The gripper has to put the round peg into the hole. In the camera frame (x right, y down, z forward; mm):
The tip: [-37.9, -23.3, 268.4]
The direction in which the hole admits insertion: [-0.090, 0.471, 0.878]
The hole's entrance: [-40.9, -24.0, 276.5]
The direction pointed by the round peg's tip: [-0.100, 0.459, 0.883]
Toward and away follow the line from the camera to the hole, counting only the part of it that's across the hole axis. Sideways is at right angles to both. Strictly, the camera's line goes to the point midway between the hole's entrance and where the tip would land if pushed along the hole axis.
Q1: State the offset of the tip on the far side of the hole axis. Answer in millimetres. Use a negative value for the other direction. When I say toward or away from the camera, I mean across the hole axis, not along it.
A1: -5
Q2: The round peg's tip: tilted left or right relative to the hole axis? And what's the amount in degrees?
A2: Left, 1 degree
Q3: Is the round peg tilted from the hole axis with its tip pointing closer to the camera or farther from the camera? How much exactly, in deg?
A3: Farther, 1 degree
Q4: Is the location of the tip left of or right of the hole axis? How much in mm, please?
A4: Right, 2 mm
